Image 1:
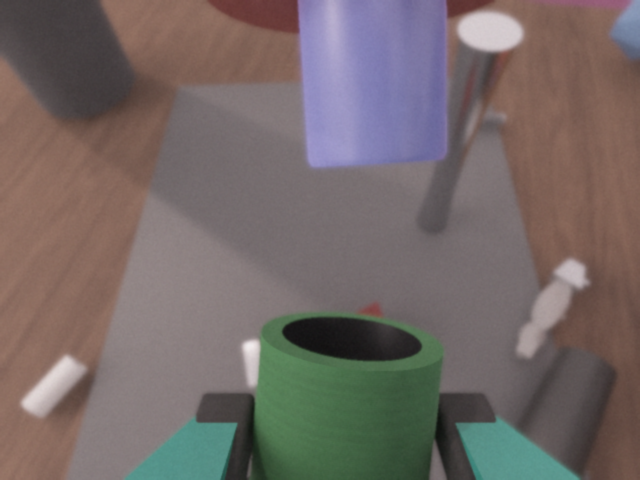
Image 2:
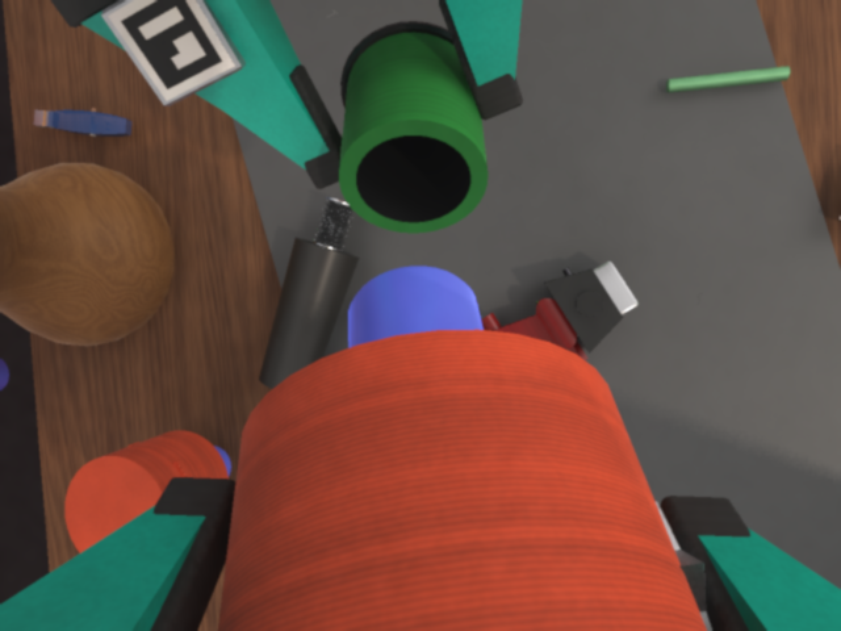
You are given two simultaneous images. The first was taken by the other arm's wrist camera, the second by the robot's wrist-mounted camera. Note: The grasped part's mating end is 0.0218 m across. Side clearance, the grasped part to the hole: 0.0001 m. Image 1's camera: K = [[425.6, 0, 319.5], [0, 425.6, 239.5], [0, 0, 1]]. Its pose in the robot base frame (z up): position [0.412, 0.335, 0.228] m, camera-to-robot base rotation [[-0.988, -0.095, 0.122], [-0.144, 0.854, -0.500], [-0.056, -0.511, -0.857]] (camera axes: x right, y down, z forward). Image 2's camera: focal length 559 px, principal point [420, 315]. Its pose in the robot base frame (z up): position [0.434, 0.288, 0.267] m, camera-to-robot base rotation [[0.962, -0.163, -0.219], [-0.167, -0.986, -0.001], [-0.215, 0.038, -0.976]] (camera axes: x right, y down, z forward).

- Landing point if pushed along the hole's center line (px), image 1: [360, 330]
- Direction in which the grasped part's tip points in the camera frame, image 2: [-0.11, -0.73, 0.67]
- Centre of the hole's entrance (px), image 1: [351, 335]
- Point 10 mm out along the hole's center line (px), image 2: [413, 221]
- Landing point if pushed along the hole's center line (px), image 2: [411, 195]
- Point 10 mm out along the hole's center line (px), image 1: [357, 273]
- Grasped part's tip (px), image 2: [412, 311]
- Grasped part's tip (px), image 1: [376, 163]
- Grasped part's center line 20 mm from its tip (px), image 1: [371, 29]

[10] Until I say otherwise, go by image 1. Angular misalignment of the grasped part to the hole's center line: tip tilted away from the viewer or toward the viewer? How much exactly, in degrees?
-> Away, 7°

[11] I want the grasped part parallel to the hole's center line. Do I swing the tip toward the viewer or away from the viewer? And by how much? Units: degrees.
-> Toward, 7°

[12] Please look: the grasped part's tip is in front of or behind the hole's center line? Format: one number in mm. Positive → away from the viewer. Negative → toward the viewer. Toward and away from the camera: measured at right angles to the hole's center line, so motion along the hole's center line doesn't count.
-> 3.2

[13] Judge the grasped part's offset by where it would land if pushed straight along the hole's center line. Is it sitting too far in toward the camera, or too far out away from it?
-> Too far out away from it

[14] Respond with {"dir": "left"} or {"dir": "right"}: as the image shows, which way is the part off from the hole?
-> {"dir": "right"}

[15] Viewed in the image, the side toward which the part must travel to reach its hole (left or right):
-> Left
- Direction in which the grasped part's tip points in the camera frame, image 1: [0.06, 0.98, 0.18]
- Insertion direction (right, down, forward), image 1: [-0.09, 0.99, 0.08]

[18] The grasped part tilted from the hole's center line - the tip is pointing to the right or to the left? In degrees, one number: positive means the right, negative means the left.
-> 8
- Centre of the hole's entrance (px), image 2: [413, 182]
